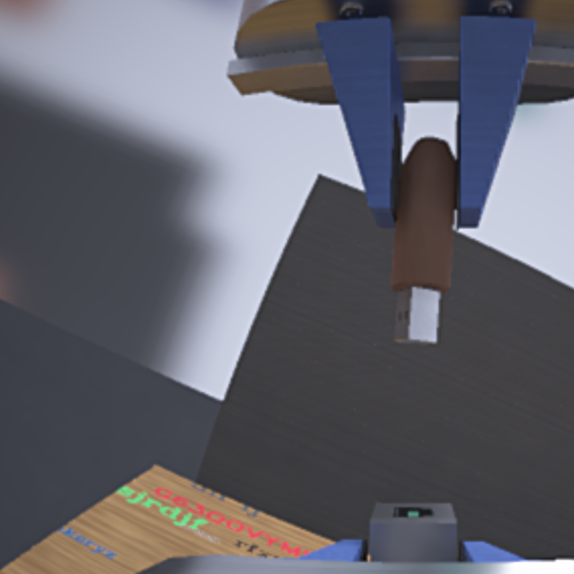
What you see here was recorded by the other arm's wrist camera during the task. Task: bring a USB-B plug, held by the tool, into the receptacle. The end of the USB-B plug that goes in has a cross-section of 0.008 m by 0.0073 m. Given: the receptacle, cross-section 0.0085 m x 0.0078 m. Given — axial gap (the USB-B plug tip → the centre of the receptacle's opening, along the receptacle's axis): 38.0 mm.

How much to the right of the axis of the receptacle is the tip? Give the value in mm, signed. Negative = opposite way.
0.0
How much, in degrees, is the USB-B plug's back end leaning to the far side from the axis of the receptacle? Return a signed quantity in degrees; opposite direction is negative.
0
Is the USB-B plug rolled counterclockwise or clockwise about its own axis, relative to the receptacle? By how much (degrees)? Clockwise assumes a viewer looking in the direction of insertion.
counterclockwise, 25 degrees
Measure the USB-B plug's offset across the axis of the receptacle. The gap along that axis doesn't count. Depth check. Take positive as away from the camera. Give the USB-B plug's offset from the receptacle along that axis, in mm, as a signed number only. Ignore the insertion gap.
+4.6
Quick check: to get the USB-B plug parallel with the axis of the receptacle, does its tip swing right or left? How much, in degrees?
right, 3 degrees
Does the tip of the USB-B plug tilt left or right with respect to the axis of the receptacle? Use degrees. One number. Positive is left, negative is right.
3
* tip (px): [416, 342]
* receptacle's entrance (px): [413, 512]
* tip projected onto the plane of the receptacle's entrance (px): [413, 507]
